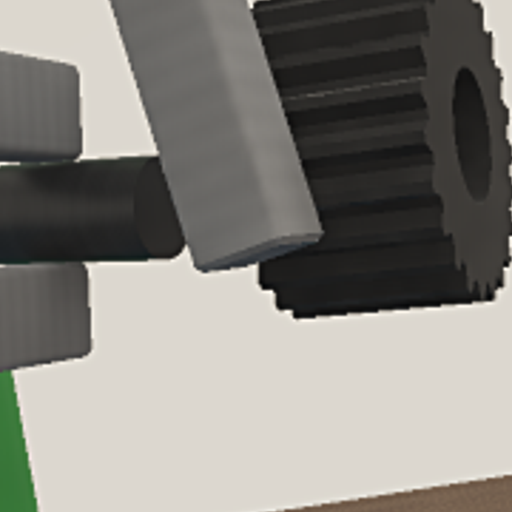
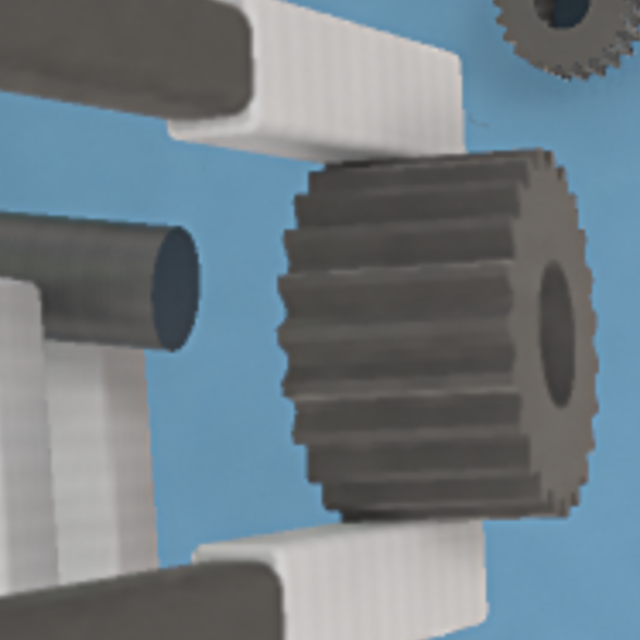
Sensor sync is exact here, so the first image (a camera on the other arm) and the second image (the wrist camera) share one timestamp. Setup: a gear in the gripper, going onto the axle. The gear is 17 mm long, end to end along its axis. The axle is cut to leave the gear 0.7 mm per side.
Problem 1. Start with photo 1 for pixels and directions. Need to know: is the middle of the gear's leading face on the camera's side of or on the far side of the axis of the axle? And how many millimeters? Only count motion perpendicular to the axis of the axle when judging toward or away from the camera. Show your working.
Photo 1: leading end at (287, 160), axle at (164, 207)
Photo 2: leading end at (348, 345), axle at (176, 289)
Let g be the gap along the axis, d the offset away from photo 1's camera, and s the offset downward in photo 1
s ≈ -3.6 mm
In photo 1 it looks 10.8 mm out along the axis: 0.82 g + 0.57 d + 0.01 s = 10.8
In photo 2 it looks 3.1 mm across the axis (down is positive): -1.0 d - 0.01 s = 3.1
Solving: g = 15.3 mm, d = -3.1 mm
So: Camera's side, 3.1 mm
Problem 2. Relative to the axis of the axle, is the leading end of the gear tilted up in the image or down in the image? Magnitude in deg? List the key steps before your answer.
Leading end at (287, 160)
10 mm back along its center line: (397, 145)
If it were straight, that would be at (391, 153)
The difference has a component of 8.0 px up in the image
At about 12.0 px/mm, that's 8.0 / 12.0 = 0.7 mm
Its rear end leans asin(0.7 / 10) = 4° that way, so its leading end points down in the image
So: Down, 4 degrees
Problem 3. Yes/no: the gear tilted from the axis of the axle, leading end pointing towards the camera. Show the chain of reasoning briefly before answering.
Leading end at (287, 160)
10 mm back along its center line: (397, 145)
If it were straight, that would be at (391, 153)
The difference has a component of 7.1 px away from the camera
At about 5.19 px/mm, that's 7.1 / 5.19 = 1.4 mm
Its rear end leans asin(1.4 / 10) = 8° that way, so its leading end points towards the camera
So: Yes
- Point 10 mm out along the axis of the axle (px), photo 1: (256, 202)
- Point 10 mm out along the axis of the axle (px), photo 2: (298, 300)
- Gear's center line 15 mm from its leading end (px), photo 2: (537, 335)
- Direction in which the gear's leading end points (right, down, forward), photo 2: [-0.99, 0.04, 0.17]
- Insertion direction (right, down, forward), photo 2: [-0.99, -0.10, 0.09]
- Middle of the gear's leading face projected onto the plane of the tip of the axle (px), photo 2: (156, 327)
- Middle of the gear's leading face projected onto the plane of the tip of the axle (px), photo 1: (143, 169)
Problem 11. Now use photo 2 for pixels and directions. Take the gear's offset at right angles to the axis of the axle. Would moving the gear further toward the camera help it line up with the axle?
No
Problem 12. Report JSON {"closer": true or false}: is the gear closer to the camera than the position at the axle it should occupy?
{"closer": true}
